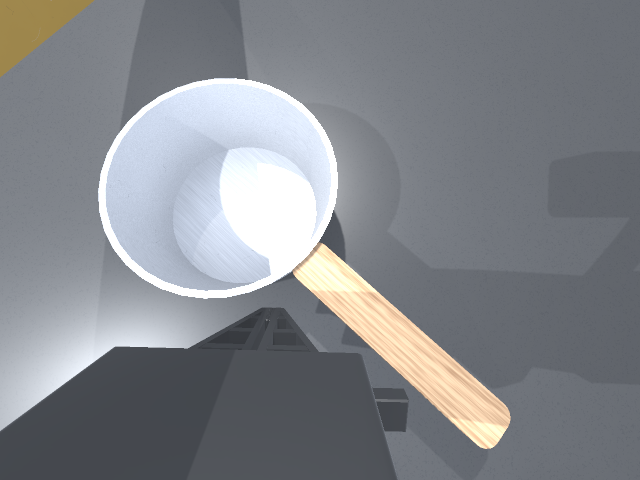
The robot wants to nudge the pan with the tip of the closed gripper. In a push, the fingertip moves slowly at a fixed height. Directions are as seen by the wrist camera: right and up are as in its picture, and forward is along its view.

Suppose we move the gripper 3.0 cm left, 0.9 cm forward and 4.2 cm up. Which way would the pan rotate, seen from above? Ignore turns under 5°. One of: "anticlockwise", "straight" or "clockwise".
clockwise
